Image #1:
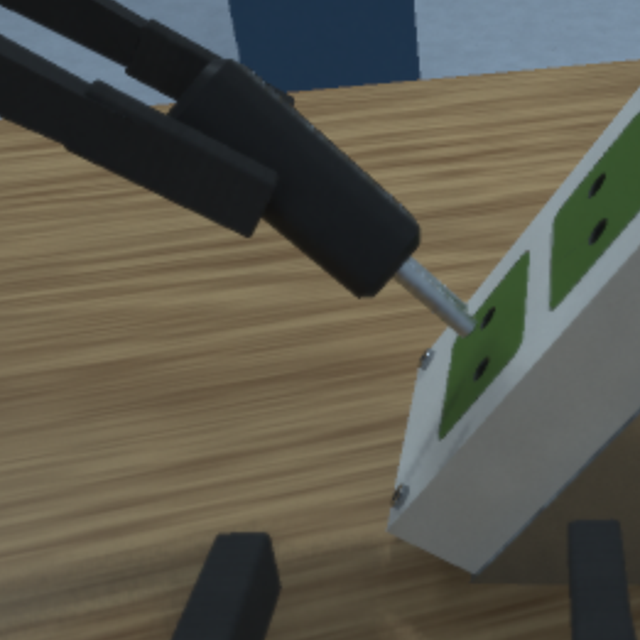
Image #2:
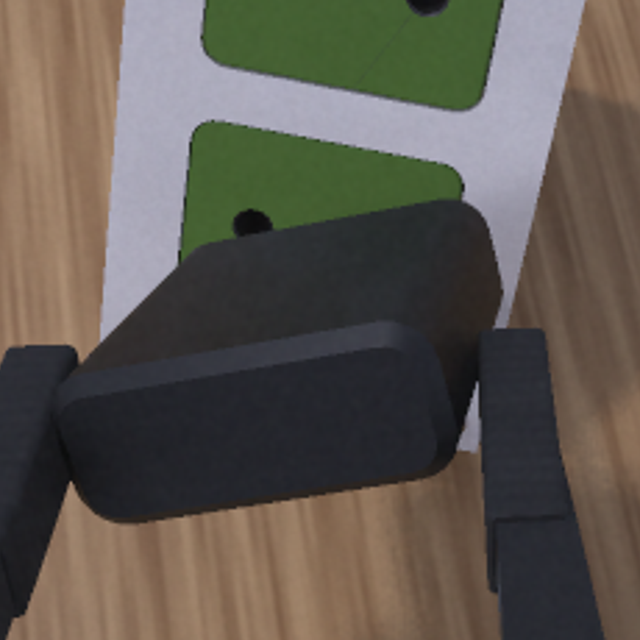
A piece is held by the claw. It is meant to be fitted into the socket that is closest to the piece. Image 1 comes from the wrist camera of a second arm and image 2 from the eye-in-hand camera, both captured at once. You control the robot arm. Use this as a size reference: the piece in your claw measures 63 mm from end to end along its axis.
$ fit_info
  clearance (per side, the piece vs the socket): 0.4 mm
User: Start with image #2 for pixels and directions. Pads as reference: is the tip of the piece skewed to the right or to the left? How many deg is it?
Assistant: 9° right
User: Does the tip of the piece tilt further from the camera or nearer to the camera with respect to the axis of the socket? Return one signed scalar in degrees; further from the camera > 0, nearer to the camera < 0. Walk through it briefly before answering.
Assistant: Tip at (373, 233)
50 mm back along its center line: (280, 381)
If it were straight, that would be at (333, 440)
The difference has a component of 42.1 px nearer to the camera
At about 7.65 px/mm, that's 42.1 / 7.65 = 5.5 mm
Its tail end leans asin(5.5 / 50) = 6° that way, so its tip points further from the camera
=> 6
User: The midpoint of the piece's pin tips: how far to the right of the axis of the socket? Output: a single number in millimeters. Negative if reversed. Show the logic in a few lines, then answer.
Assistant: Tip at (373, 233), socket at (317, 239)
Gap along the axis ≈ 8.1 mm
Pushed straight in, it lands at (378, 208)
Its miss has a component of 52.3 px to the right
Scale that way ≈ 6.86 px/mm
Offset = 52.3 / 6.86 = 7.6 mm
=> 7.6
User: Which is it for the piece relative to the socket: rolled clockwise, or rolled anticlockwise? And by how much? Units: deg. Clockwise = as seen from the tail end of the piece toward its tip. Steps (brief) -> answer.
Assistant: Across its tip, its midline runs from (295, 247) to (452, 218)
Matched to the socket, that would run from (293, 214) to (453, 252)
So it's rolled about 25° anticlockwise
=> 25° anticlockwise
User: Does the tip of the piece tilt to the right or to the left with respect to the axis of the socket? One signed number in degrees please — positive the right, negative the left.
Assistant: 8
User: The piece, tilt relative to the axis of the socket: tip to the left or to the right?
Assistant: right
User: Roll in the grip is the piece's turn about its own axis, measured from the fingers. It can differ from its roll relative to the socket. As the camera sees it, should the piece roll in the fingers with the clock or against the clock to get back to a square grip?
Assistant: with the clock
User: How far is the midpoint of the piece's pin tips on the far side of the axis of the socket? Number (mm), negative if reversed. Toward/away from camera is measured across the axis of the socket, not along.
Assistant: -7.4
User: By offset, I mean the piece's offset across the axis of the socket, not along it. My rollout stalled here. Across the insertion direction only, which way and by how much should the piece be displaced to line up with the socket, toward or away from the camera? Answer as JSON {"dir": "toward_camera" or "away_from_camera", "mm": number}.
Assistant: {"dir": "away_from_camera", "mm": 7.4}
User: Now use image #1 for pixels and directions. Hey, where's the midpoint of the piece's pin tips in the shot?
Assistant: (466, 322)
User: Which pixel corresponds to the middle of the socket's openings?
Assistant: (484, 342)
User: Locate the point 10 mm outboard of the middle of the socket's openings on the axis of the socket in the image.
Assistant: (444, 318)
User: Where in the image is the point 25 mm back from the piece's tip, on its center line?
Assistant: (368, 237)
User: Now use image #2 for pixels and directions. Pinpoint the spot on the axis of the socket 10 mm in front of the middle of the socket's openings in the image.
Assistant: (308, 271)
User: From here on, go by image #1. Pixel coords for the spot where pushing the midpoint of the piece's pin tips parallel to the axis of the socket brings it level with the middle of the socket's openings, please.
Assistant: (500, 342)
